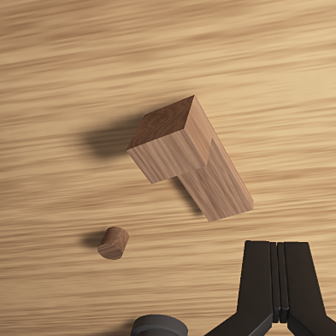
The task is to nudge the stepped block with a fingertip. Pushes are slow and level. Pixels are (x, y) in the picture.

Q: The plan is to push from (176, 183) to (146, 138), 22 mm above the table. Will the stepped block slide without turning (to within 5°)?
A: No
